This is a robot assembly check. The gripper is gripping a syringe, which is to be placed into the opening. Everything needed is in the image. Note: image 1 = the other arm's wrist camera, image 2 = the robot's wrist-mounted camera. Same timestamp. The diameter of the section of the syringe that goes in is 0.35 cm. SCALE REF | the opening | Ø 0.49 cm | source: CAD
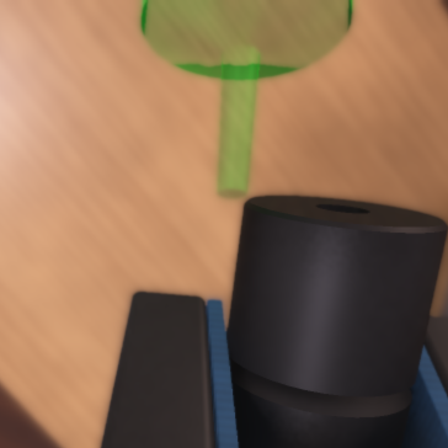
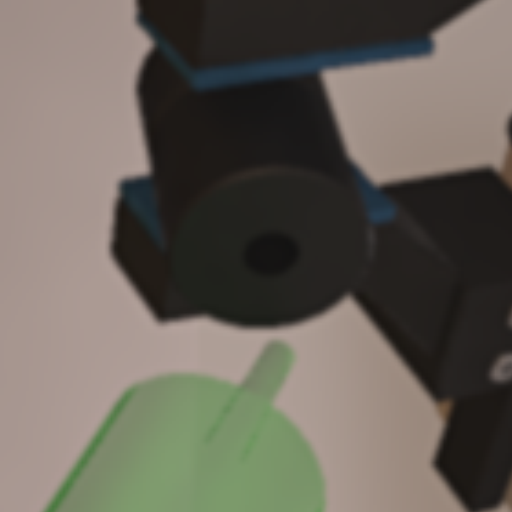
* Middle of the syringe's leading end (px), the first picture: [232, 194]
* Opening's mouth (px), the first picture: [342, 208]
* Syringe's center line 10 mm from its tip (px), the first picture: [238, 94]
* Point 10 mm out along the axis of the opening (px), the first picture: [361, 98]
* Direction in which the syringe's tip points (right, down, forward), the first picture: [-0.10, 0.97, -0.20]
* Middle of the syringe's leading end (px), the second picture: [280, 352]
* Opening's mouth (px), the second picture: [271, 254]
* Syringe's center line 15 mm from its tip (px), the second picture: [222, 453]
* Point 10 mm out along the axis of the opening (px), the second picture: [289, 330]
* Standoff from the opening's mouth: 1 mm
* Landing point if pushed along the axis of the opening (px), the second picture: [279, 346]
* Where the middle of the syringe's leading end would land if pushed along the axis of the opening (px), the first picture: [230, 203]

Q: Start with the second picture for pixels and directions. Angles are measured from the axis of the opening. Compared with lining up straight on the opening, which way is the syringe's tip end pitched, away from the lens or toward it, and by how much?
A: Away from the lens, 10°

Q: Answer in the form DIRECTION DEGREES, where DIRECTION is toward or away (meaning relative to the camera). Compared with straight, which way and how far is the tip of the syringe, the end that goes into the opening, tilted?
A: away 10

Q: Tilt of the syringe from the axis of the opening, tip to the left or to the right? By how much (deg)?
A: 26° right

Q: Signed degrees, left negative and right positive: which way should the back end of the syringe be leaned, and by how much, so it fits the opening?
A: +26°

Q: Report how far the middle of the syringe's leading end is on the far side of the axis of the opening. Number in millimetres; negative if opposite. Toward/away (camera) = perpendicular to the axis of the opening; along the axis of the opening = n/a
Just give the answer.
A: 11

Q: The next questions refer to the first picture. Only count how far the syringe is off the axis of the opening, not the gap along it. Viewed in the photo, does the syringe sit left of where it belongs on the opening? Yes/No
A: Yes
